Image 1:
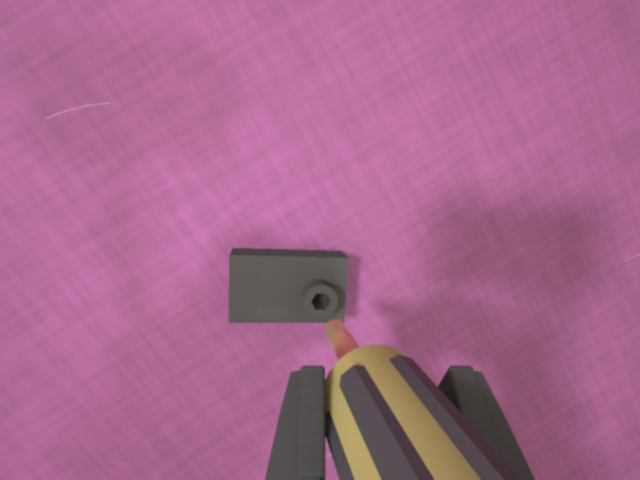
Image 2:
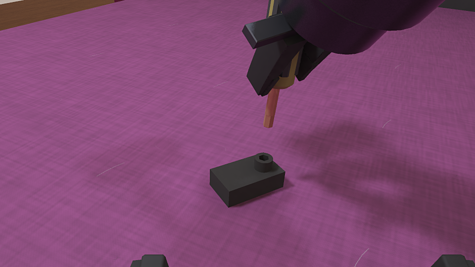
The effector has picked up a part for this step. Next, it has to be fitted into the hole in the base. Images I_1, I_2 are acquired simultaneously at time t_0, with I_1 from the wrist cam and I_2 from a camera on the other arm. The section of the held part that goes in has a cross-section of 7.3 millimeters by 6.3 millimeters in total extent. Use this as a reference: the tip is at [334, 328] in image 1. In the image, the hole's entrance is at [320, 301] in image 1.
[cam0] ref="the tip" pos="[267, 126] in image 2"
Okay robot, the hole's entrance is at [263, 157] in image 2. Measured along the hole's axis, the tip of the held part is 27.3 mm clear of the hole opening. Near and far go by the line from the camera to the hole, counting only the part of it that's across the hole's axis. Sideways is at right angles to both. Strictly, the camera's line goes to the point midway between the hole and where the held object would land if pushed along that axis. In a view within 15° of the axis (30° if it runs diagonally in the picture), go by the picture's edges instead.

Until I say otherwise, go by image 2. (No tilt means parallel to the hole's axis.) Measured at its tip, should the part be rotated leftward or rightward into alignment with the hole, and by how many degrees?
Rightward, 4°
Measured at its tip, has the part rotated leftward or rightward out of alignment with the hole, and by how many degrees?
Leftward, 4°
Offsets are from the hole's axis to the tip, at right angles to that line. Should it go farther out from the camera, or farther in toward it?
Farther in toward the camera, 0.9 mm.
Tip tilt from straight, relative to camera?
2° toward the camera.
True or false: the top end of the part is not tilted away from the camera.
False
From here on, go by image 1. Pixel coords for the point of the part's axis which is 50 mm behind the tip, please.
[394, 433]
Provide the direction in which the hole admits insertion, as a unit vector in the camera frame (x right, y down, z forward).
[-0.13, -0.18, 0.98]
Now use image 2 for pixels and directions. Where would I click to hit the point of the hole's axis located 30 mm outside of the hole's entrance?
[267, 123]
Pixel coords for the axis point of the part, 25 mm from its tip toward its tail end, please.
[273, 94]
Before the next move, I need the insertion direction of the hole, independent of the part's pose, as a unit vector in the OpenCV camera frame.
[-0.05, 0.85, 0.52]
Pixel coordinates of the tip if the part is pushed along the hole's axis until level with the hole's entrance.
[264, 157]
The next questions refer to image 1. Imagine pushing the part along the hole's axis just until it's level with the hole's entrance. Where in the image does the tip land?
[322, 300]
